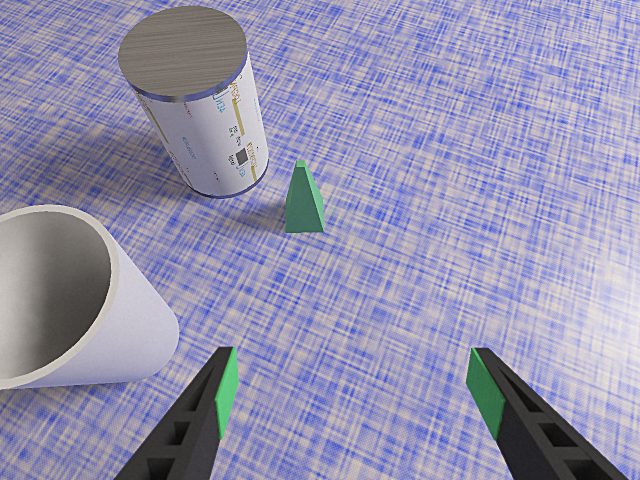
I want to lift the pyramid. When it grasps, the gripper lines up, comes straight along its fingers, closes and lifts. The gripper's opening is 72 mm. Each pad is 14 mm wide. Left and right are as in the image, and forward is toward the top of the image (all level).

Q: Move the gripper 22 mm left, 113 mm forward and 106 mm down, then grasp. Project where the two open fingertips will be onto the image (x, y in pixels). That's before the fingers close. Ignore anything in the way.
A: [249, 210] and [355, 210]

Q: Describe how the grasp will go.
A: The fingers miss it, and close on air.
